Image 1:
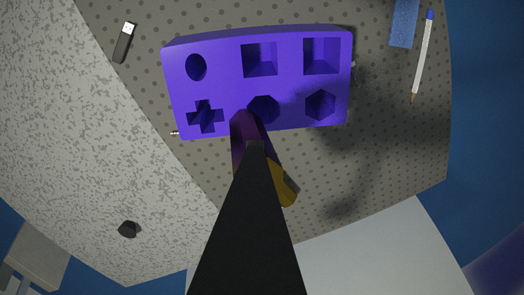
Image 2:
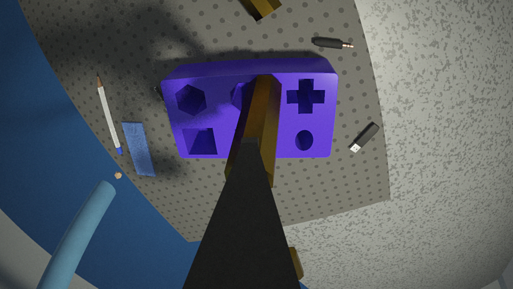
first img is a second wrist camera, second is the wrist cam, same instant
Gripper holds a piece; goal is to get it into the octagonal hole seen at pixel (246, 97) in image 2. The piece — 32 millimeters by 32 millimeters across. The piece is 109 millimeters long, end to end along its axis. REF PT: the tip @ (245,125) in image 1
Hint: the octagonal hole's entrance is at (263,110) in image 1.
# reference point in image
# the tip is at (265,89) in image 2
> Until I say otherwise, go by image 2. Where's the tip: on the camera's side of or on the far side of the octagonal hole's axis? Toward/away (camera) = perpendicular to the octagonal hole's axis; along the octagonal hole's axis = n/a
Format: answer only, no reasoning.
Camera's side

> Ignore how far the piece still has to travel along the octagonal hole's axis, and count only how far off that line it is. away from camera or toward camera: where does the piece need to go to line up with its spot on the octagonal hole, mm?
away from camera, 16.1 mm

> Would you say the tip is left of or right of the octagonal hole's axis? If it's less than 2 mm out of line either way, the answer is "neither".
Right

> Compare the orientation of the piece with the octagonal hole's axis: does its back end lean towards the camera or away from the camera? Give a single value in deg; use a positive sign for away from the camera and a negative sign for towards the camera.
11

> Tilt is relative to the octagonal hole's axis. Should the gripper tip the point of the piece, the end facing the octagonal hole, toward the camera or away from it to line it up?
Away from it
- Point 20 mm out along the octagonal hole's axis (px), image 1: (265,119)
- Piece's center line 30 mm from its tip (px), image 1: (247,135)
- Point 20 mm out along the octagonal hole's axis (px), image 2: (244,106)
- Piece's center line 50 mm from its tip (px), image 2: (259,122)
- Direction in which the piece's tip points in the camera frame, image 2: [0.13, -0.71, 0.69]
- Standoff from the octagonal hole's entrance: 5.8 mm
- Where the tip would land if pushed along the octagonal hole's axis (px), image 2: (265,86)
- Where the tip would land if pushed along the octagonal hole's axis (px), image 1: (244,122)
